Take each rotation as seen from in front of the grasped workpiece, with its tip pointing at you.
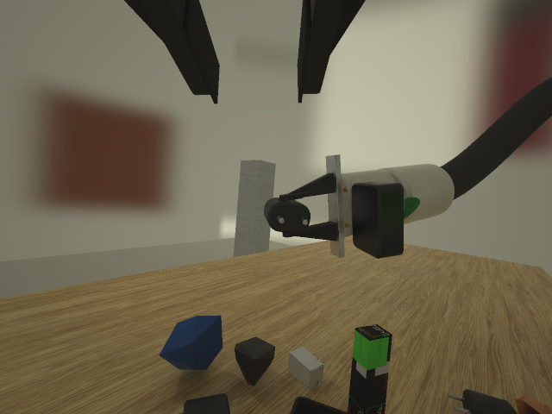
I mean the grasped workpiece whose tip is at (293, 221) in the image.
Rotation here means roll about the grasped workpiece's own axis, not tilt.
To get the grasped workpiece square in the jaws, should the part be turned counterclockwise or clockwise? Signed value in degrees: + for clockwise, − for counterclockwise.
-10.3
